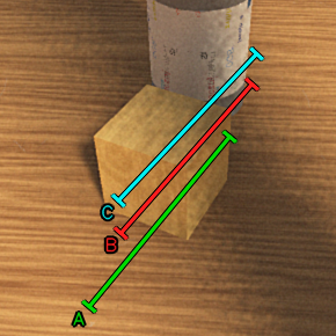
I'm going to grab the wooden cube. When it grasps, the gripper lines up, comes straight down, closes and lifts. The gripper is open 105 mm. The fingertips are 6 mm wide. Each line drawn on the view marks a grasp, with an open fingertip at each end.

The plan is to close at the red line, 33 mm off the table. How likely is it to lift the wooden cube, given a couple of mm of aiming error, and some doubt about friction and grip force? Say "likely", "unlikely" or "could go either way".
likely
